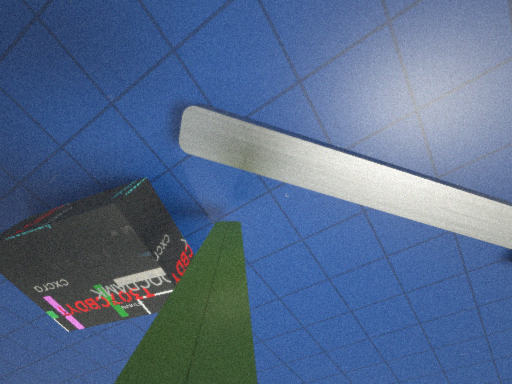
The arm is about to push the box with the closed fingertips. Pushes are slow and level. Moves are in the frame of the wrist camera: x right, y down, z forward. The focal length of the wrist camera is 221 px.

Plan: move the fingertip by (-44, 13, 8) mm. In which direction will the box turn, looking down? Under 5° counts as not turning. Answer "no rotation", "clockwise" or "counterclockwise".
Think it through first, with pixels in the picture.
The push goes from (229, 225) to (152, 246).
In the picture, it goes mostly left.
The center of mass is at (104, 259).
The push's line passes through the center of mass.
Pushing left, through the center of mass, slides it with almost no turn.
Answer: no rotation

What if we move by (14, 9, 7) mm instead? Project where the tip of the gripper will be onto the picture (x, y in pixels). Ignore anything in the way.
(255, 240)

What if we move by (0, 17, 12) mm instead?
(231, 251)

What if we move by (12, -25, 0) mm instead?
(253, 177)

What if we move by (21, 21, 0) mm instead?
(269, 265)

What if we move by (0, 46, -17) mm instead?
(225, 333)

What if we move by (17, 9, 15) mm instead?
(260, 237)

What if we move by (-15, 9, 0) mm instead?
(201, 242)
